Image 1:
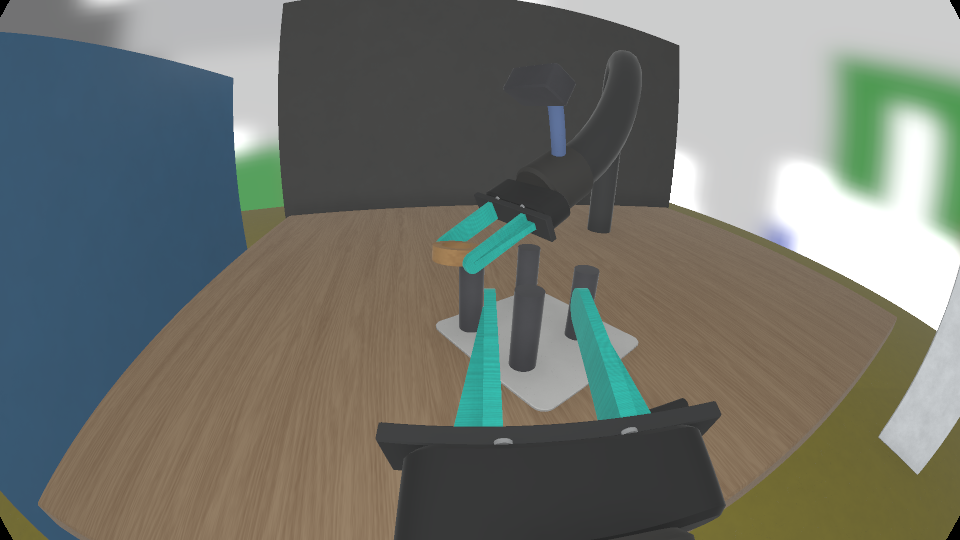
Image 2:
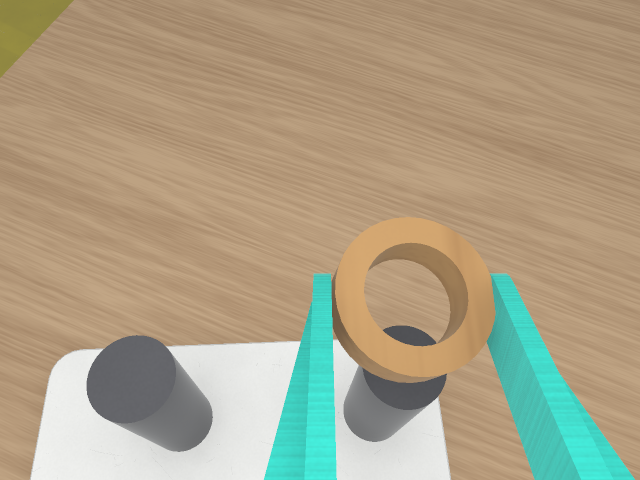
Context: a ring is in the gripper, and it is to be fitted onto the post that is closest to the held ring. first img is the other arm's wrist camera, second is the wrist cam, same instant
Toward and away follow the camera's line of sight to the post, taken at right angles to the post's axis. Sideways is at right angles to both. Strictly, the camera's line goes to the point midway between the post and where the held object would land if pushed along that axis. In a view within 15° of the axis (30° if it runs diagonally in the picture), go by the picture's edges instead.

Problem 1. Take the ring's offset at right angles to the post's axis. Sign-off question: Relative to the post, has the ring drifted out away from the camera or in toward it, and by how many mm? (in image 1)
In toward the camera, 8.1 mm

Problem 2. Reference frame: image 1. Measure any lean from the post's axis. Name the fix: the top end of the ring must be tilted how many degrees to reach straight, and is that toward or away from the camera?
7 degrees toward the camera

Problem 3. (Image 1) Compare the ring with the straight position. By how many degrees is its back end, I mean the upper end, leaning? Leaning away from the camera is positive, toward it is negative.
+7°

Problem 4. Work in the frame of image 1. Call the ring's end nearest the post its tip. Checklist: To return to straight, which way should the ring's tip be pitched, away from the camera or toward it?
The tip should be pitched 7° away from the camera.

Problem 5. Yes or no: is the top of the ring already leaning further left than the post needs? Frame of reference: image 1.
no

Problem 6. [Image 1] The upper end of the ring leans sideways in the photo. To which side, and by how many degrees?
Right, 3°

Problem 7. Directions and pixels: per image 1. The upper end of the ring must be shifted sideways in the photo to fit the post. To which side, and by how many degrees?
Left, 3°

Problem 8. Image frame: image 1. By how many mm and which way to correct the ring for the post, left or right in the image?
12.9 mm right

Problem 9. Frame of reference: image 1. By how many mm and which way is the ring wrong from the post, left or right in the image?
12.9 mm left

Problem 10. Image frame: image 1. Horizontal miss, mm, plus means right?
-12.9 mm
